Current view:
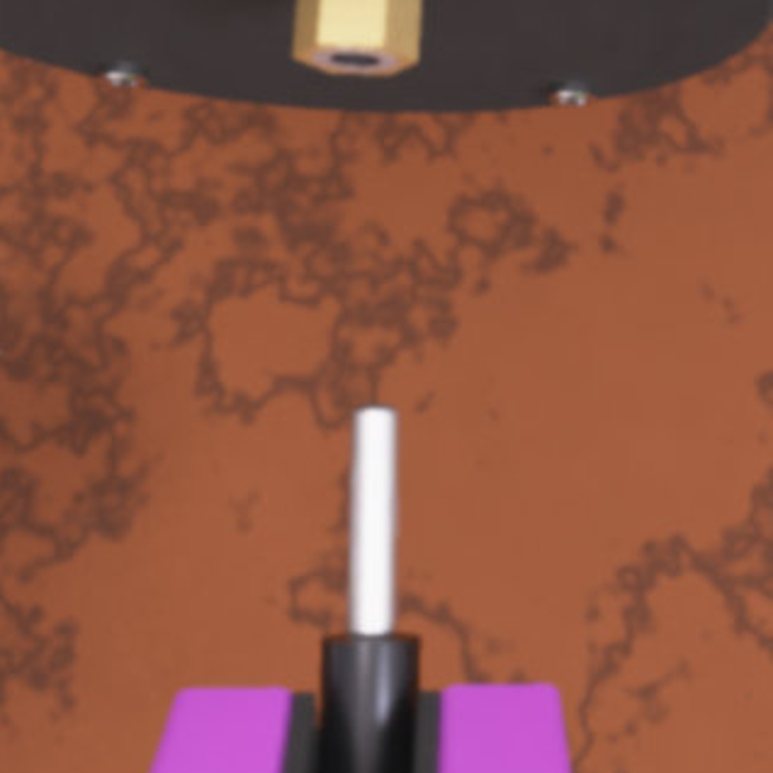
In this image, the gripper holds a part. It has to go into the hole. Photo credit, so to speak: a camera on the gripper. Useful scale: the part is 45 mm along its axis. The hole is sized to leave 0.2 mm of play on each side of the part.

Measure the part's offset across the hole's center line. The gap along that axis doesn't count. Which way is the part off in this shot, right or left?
It's off to the right.
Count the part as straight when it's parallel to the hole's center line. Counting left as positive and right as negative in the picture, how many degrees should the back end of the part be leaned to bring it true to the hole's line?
3°
